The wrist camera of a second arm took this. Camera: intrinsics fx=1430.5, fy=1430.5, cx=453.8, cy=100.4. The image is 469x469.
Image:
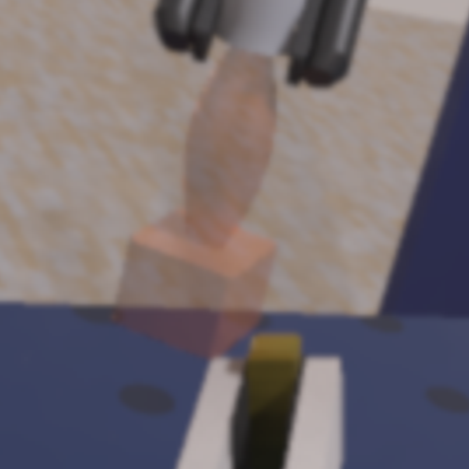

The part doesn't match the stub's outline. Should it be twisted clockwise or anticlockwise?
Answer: anticlockwise

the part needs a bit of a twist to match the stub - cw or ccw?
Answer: ccw

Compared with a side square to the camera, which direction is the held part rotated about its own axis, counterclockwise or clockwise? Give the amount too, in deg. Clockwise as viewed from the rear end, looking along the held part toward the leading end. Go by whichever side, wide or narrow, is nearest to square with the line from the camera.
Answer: 20.1 degrees clockwise

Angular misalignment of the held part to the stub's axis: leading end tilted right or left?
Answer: left

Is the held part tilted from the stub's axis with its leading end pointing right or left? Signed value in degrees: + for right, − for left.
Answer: -14.6

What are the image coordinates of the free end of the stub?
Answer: [273, 342]

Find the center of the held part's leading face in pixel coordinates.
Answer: [186, 322]

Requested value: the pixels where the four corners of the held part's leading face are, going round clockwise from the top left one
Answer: [108, 322], [161, 285], [260, 322], [213, 364]

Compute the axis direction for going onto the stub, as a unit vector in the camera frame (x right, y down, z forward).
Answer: [-0.01, 0.96, 0.29]

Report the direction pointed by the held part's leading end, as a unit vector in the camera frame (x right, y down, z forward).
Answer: [-0.26, 0.93, 0.27]

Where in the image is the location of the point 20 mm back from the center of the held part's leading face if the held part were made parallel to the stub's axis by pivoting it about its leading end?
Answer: [177, 154]

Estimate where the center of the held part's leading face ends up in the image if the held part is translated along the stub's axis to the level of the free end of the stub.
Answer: [187, 342]
